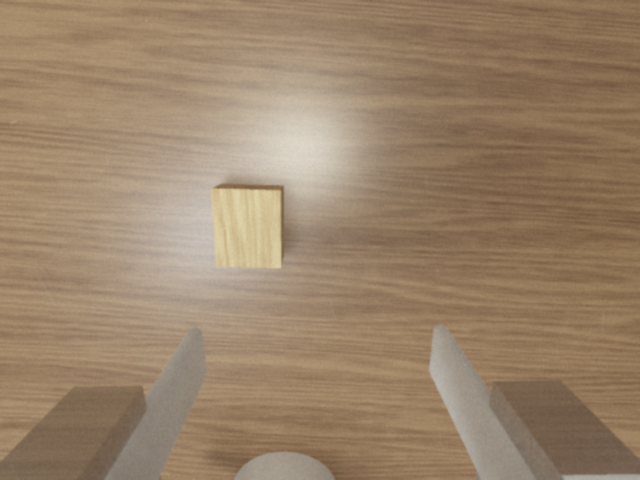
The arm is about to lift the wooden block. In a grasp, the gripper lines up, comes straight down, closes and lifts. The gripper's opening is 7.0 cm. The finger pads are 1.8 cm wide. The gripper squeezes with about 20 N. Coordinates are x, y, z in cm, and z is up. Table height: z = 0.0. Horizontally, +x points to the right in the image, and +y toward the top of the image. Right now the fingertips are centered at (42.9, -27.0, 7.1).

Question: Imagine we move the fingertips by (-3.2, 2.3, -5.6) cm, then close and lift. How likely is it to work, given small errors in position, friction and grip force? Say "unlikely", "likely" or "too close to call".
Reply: too close to call
